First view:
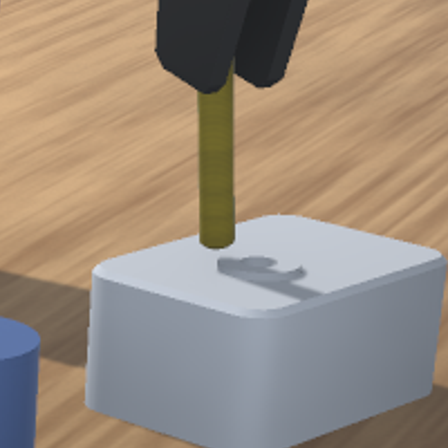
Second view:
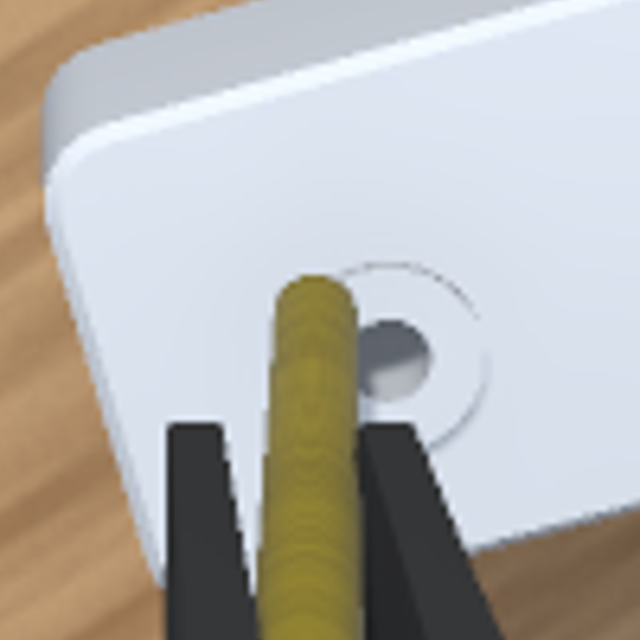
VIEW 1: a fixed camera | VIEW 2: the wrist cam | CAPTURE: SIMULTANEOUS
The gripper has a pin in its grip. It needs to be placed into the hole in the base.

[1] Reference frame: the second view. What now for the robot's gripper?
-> Tilt the pin's tail end 6.4° right, pivoting on its tip. Move the pin 3.2 mm right and 5.3 mm away from the camera. Then push it straight in.
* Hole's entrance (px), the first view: (259, 261)
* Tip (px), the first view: (217, 244)
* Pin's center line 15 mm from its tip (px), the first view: (216, 142)
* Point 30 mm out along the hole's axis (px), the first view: (278, 48)
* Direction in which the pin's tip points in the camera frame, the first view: [0.08, 0.86, 0.50]
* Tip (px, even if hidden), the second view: (315, 310)
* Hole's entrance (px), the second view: (388, 360)
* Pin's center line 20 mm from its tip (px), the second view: (312, 441)
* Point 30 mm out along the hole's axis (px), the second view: (468, 577)
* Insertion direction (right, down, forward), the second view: [0.00, -0.16, 0.99]
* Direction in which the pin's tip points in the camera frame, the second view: [0.12, -0.16, 0.98]
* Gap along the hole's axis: 2.0 mm
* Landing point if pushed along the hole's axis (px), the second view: (312, 299)
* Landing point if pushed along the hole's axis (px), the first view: (216, 258)
